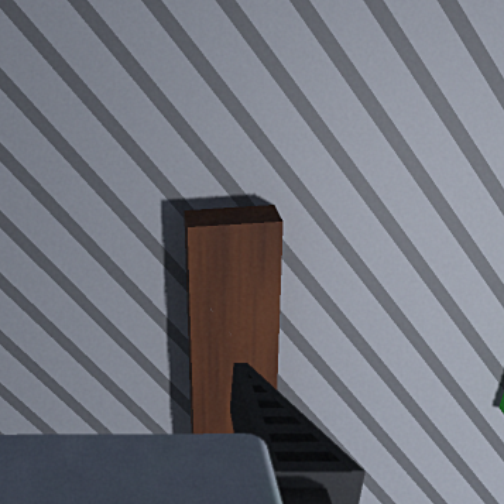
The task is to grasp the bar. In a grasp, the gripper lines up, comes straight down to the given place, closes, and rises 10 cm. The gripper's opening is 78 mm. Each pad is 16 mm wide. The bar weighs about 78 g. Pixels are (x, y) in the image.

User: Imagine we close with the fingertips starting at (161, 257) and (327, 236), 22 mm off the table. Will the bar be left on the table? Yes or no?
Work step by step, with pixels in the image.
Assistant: Way in: clear.
Between the pads: nothing. They close 3 mm short of it.
Answer: Yes
